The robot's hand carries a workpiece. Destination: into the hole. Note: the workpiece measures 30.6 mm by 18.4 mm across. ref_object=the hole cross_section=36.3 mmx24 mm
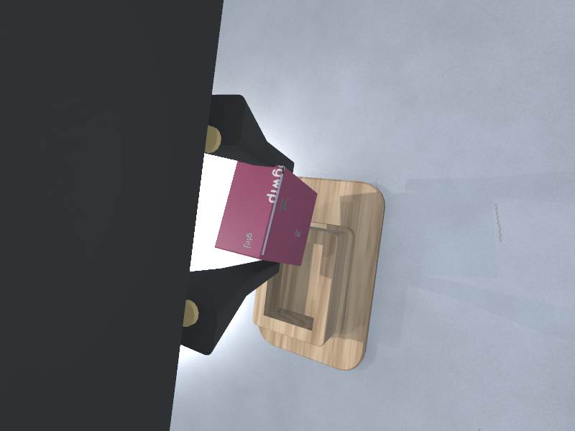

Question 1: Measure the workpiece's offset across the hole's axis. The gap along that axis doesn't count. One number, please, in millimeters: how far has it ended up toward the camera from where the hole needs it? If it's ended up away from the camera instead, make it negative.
+6.6 mm
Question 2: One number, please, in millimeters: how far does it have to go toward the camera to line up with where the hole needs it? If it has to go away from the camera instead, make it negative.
-6.6 mm
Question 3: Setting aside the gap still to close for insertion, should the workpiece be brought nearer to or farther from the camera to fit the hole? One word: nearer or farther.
farther
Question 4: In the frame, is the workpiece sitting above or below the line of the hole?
Above
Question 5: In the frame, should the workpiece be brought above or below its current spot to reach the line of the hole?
Below
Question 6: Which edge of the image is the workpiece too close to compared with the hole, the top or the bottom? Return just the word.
top
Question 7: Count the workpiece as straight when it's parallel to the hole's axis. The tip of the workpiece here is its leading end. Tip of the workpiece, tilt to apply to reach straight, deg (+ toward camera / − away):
5°
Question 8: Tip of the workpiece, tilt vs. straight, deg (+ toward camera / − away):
-5°
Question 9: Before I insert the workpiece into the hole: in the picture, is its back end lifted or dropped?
Lifted
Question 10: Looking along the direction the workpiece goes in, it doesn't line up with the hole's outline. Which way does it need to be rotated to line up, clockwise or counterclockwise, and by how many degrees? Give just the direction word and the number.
counterclockwise 2
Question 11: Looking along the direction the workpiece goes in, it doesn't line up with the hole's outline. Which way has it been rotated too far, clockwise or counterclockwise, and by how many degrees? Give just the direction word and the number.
clockwise 2
